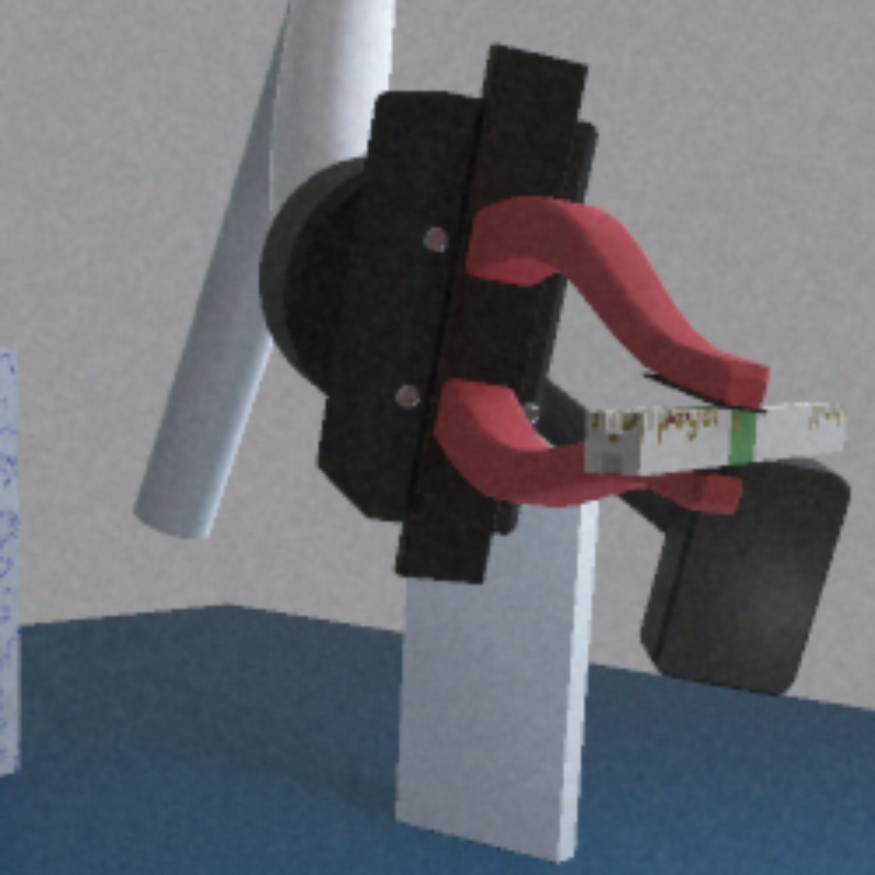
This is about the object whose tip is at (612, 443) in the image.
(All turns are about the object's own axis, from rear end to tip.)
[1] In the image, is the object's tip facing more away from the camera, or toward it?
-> Toward
